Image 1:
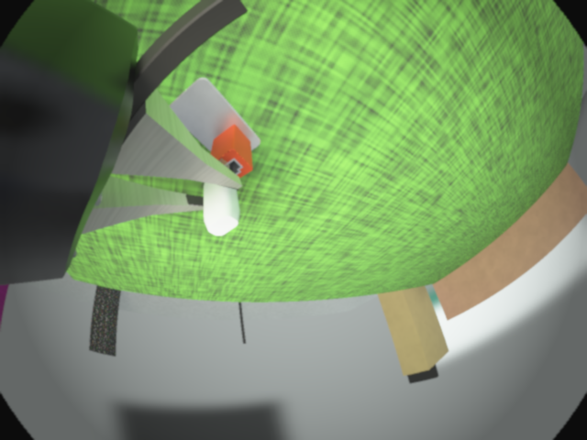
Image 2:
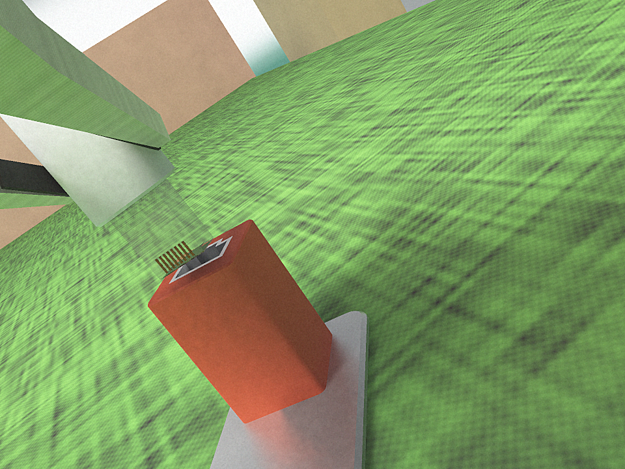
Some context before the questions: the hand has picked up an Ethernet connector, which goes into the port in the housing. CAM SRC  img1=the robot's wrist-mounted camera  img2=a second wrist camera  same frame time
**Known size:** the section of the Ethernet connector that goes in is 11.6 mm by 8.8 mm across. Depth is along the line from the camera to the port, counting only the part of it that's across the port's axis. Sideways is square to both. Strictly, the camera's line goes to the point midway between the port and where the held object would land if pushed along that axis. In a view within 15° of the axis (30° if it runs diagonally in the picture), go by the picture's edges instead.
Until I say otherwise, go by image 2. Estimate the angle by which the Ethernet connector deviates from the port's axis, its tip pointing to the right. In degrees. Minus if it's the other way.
2.4
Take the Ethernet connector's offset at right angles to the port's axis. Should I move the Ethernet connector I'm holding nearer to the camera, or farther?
I should move it farther.
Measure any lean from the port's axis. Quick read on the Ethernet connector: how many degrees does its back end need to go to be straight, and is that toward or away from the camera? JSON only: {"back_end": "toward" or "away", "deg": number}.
{"back_end": "toward", "deg": 5.0}
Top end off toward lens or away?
away
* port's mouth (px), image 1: [230, 168]
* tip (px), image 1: [218, 166]
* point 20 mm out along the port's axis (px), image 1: [229, 189]
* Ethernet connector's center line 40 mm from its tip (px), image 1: [221, 215]
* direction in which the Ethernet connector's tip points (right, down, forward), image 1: [-0.28, -0.76, 0.58]
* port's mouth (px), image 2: [201, 259]
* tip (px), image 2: [187, 258]
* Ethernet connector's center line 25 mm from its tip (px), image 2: [102, 156]
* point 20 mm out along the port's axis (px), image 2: [143, 183]
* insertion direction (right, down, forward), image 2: [0.52, 0.79, 0.33]
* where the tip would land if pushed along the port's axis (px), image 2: [199, 274]
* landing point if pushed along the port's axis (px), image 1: [218, 162]
